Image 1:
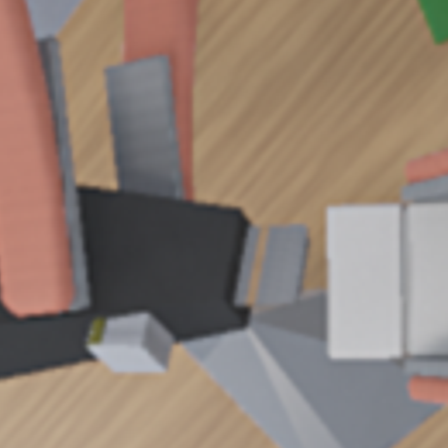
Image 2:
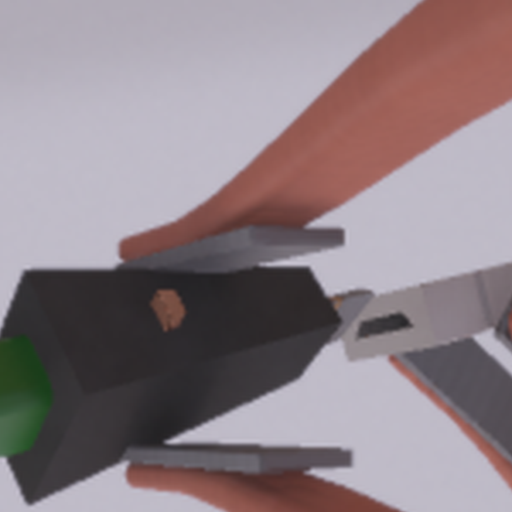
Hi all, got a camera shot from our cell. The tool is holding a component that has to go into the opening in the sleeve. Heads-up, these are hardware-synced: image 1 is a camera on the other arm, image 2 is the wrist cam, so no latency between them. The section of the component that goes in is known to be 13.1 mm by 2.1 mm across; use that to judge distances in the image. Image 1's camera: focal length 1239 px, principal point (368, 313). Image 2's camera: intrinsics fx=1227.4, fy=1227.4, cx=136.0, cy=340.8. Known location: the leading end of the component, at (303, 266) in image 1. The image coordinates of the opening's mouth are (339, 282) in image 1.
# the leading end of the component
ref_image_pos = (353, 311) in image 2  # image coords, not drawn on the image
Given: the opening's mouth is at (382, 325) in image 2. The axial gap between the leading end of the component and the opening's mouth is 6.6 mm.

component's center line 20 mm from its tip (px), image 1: (178, 270)
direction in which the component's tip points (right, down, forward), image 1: [0.95, -0.02, -0.31]
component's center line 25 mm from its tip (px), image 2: (212, 347)
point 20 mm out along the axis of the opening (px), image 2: (275, 353)
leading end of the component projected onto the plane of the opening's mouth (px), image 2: (388, 303)
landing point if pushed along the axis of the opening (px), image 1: (346, 265)
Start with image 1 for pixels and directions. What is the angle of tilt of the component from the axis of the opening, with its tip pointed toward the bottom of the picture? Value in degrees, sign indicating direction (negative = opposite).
0
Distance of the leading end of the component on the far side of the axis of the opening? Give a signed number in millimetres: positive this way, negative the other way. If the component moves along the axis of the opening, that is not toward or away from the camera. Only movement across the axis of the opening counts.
3.1
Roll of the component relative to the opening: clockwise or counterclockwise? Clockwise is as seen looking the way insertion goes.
counterclockwise
